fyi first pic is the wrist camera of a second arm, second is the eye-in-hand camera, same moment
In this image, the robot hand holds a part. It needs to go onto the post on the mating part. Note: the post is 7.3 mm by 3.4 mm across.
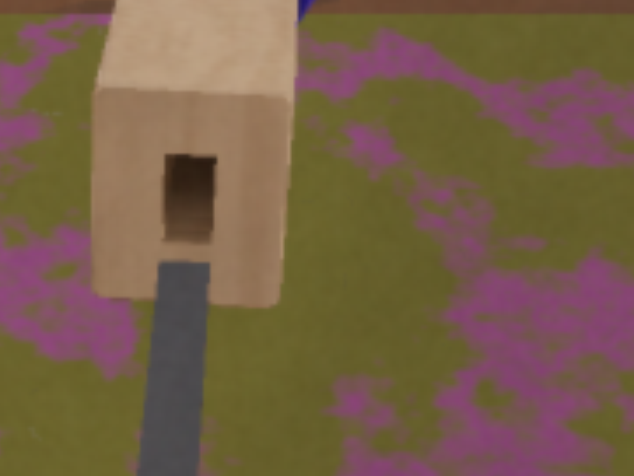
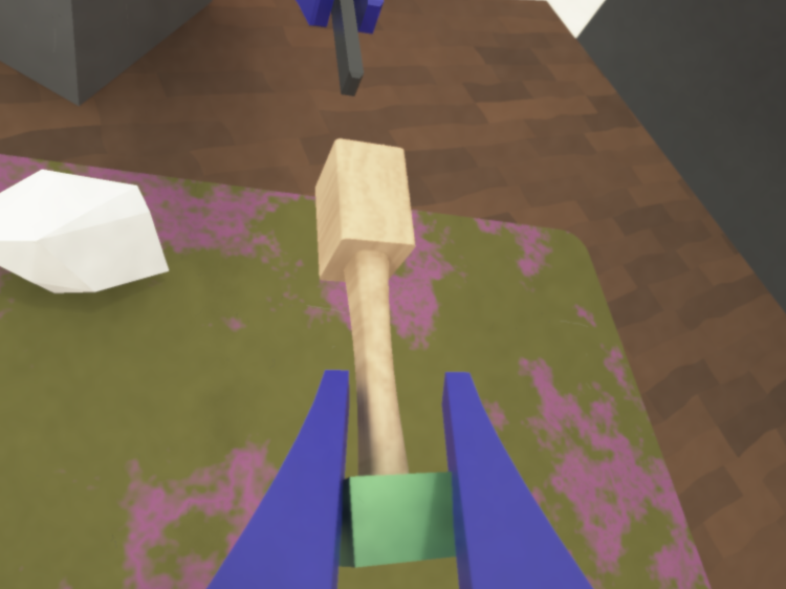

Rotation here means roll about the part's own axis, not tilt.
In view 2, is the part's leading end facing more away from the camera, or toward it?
away
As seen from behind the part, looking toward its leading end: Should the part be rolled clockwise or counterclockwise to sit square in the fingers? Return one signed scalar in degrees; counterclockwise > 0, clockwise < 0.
19
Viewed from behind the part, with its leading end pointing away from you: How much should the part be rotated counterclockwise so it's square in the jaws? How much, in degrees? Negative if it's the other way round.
19
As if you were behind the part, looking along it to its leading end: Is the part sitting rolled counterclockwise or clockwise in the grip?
clockwise
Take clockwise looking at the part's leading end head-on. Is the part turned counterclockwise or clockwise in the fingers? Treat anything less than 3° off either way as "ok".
counterclockwise
